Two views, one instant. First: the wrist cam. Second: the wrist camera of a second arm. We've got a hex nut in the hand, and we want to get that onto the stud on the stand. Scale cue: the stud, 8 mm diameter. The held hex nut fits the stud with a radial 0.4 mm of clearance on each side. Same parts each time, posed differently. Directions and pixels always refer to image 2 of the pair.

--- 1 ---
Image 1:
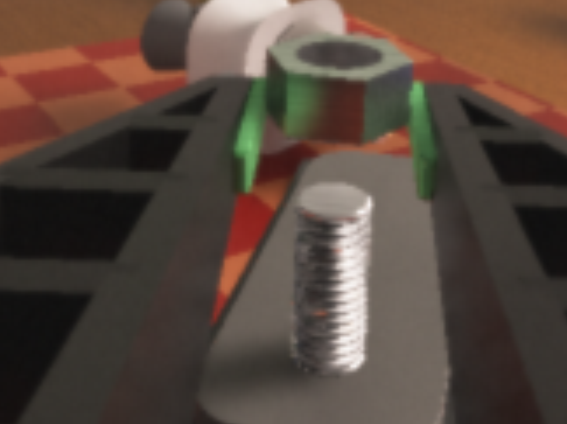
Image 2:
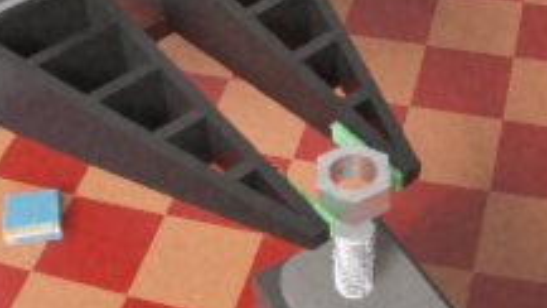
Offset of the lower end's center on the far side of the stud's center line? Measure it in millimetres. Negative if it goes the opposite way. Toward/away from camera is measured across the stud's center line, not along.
0.0
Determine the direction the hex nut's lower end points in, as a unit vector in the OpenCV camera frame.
[0.07, 0.78, 0.62]
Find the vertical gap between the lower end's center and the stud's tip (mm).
8.9 mm

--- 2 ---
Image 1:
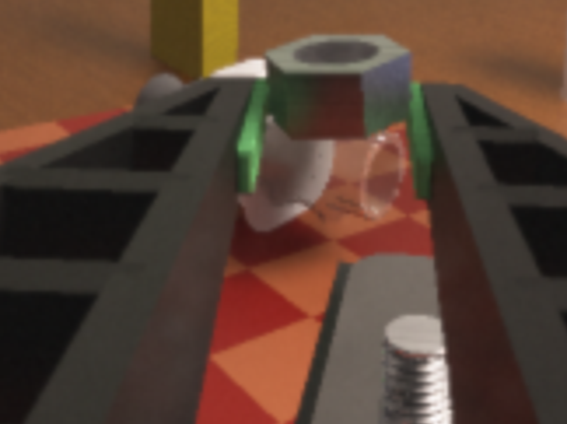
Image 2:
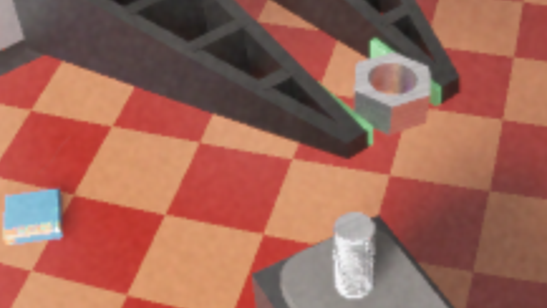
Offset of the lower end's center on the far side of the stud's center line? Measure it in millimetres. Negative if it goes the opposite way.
7.0
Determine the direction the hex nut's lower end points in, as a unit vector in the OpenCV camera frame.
[0.00, 0.82, 0.58]
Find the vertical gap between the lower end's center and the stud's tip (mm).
24.6 mm

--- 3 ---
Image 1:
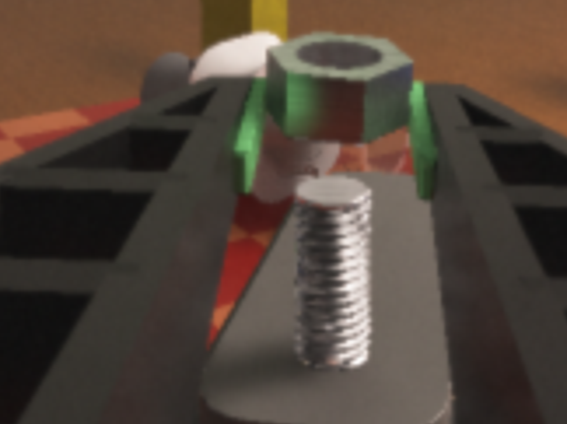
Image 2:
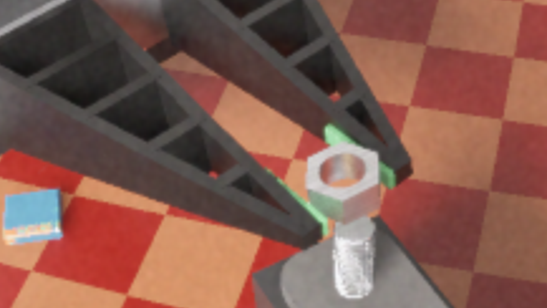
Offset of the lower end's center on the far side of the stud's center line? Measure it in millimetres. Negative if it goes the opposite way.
0.9
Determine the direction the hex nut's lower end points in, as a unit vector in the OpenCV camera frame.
[0.15, 0.80, 0.58]
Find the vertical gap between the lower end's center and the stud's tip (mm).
8.2 mm

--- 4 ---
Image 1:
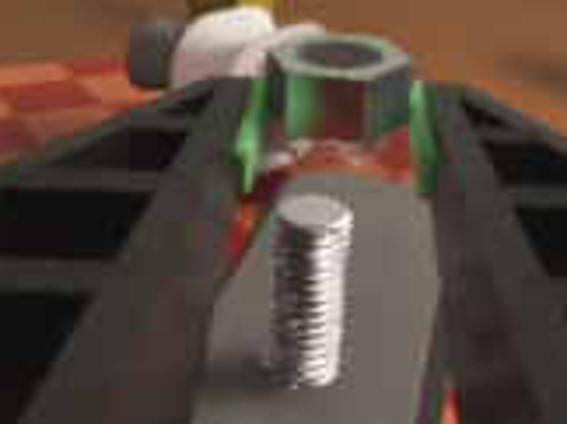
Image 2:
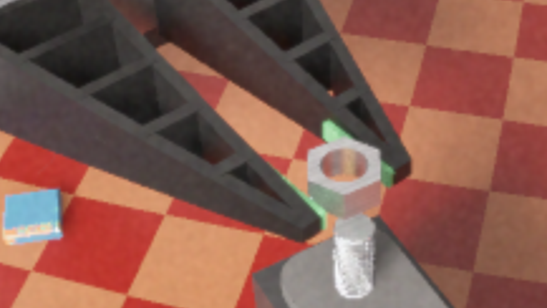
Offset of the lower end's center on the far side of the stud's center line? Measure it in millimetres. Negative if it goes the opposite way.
-0.2
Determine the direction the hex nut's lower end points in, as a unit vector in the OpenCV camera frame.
[0.05, 0.82, 0.57]
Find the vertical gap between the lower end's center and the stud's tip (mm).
10.6 mm

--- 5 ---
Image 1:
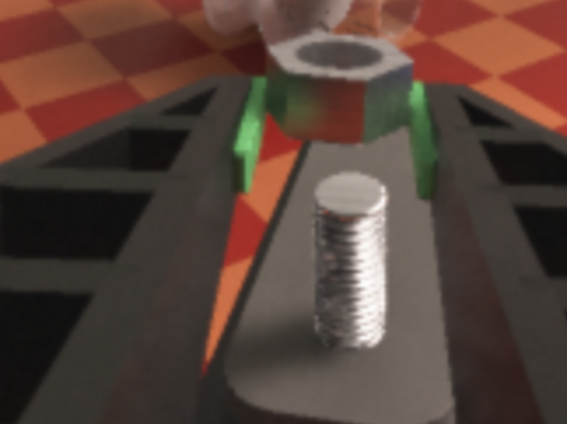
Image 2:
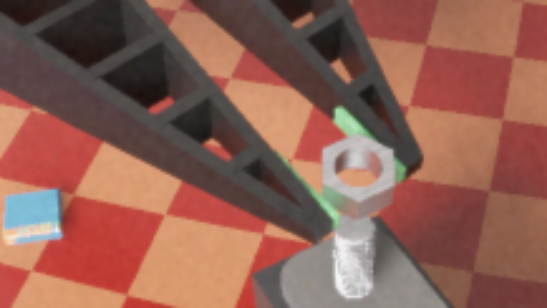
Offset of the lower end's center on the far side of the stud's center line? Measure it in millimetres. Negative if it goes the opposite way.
1.5
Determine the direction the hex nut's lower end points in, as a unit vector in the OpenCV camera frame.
[0.00, 0.69, 0.73]
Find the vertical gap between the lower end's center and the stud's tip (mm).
9.6 mm

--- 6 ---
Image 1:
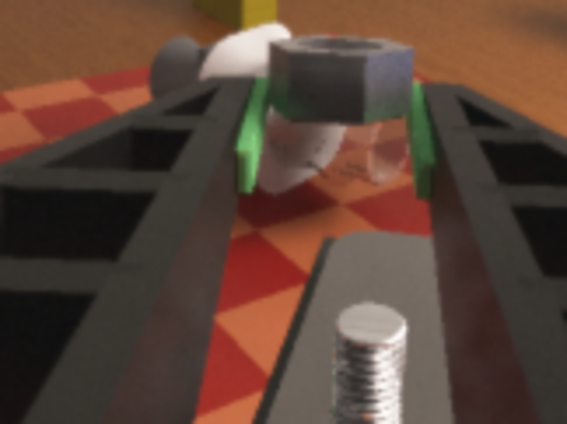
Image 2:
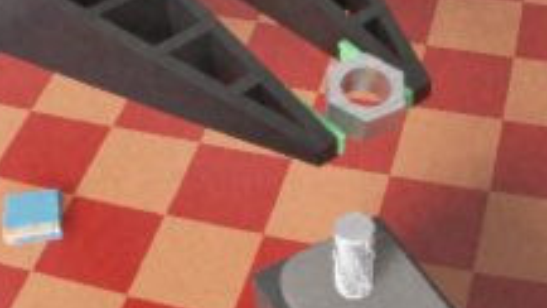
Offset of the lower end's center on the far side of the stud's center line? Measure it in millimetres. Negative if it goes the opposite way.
5.1
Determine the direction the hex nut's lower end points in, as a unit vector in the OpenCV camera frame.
[-0.05, 0.68, 0.73]
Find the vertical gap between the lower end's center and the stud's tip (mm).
26.0 mm
